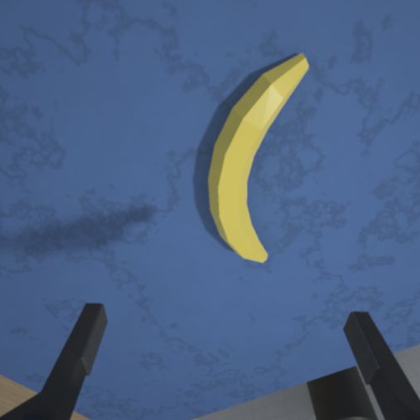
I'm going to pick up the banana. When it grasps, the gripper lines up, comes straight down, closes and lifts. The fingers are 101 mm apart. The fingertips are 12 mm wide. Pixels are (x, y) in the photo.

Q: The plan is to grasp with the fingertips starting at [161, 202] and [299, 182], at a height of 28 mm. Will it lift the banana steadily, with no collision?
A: No.
